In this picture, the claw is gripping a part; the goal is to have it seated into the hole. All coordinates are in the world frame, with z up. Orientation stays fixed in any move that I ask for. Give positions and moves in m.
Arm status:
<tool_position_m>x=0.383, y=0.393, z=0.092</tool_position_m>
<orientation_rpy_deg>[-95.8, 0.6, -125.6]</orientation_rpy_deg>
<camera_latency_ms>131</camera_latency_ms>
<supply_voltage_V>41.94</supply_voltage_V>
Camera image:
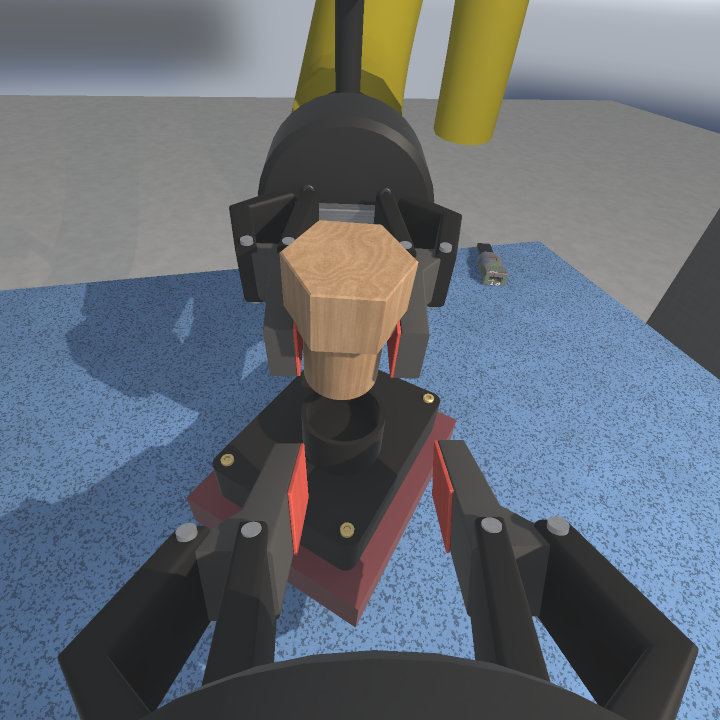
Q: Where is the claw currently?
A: x=0.383, y=0.393, z=0.092
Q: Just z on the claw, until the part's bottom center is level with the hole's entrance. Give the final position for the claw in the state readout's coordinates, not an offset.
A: x=0.383, y=0.393, z=0.080
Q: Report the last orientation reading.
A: [-95.8, 0.6, -125.6]
